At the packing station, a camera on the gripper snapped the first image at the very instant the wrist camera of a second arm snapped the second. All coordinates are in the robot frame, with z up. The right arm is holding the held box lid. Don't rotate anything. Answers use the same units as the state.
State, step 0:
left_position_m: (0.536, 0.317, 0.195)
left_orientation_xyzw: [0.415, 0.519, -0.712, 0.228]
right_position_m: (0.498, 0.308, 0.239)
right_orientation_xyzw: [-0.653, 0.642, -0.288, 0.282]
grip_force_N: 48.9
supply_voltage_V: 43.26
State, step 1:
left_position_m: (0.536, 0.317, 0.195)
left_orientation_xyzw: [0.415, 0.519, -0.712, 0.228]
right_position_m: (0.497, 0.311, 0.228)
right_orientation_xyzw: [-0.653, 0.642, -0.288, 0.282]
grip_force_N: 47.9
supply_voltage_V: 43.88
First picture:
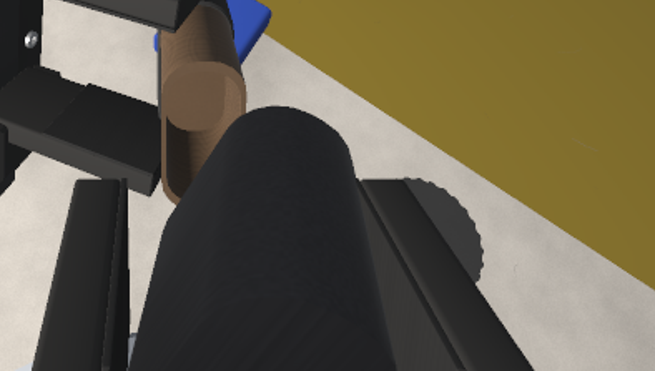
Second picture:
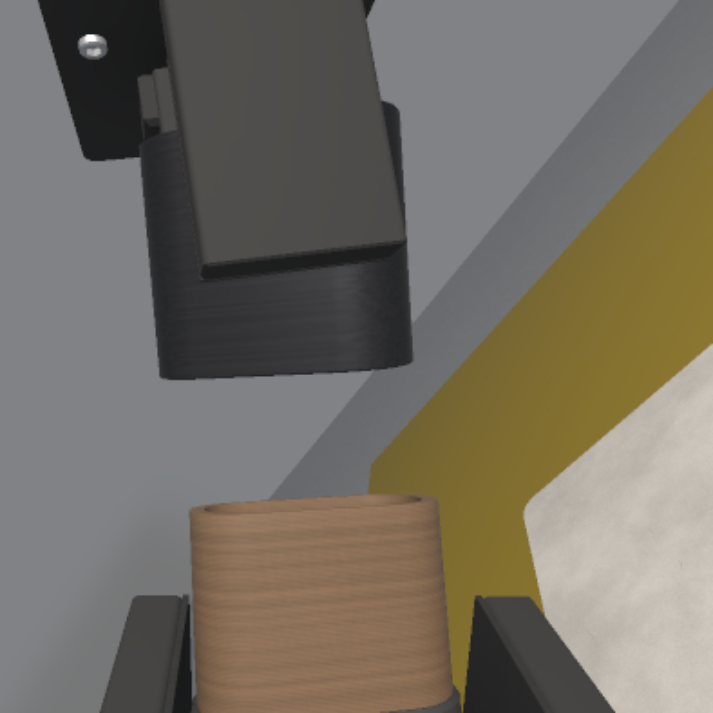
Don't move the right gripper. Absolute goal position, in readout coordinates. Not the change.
(0.497, 0.311, 0.228)
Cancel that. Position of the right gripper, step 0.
(0.498, 0.308, 0.239)
